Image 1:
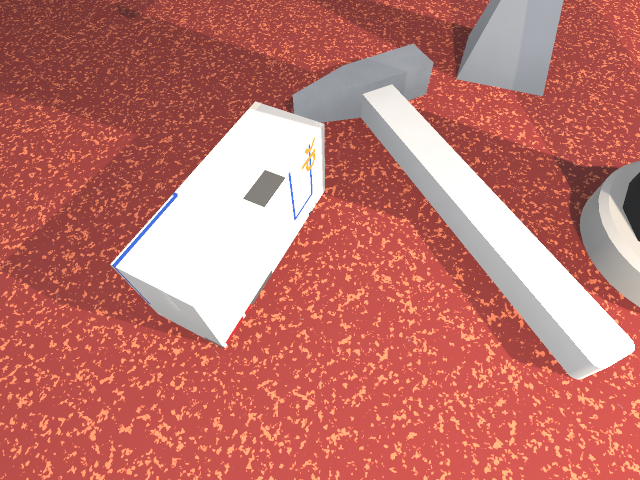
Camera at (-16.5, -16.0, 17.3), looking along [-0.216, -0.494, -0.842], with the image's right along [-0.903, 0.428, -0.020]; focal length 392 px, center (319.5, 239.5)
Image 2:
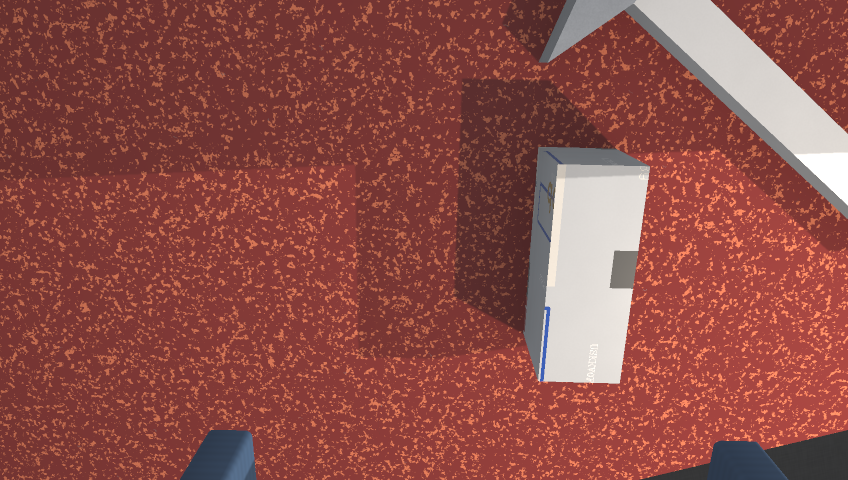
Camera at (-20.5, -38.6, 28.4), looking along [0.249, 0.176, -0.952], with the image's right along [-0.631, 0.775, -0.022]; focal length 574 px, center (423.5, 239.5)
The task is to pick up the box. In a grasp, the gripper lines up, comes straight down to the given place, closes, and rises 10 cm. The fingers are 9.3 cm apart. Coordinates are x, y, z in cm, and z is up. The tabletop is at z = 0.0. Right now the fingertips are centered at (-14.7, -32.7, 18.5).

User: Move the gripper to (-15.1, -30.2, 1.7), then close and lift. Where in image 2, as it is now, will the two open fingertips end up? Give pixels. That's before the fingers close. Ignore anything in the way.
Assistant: (404, 257) and (594, 260)

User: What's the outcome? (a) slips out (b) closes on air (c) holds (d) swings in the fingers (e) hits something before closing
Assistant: e

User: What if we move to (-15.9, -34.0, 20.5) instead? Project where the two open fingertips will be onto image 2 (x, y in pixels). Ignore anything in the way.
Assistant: (193, 458) and (760, 470)

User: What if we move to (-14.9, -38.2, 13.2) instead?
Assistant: (152, 225) and (485, 230)

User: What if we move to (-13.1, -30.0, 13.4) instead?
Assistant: (347, 432) and (651, 439)
